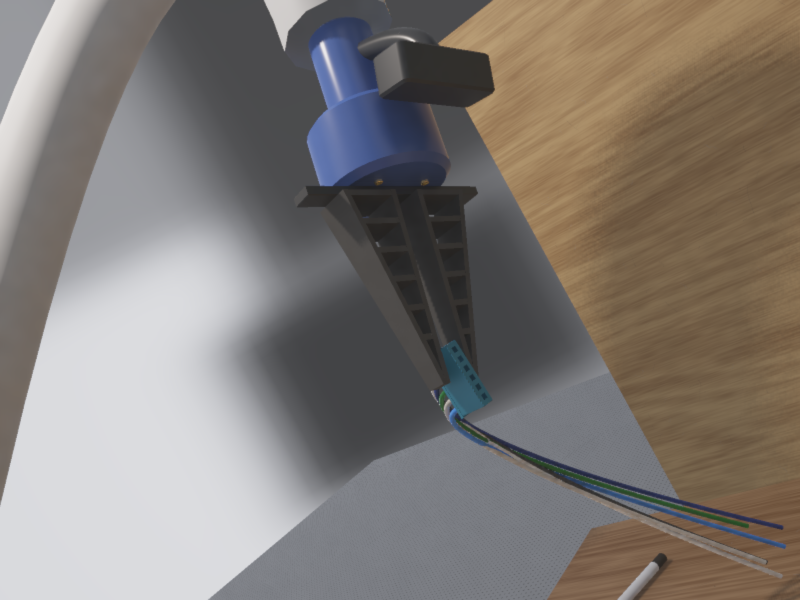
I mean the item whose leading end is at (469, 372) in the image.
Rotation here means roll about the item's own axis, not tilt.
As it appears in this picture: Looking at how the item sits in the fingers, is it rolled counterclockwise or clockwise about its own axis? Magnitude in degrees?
18.4° counterclockwise

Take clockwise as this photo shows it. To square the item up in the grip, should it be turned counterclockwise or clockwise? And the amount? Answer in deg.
18.4° clockwise
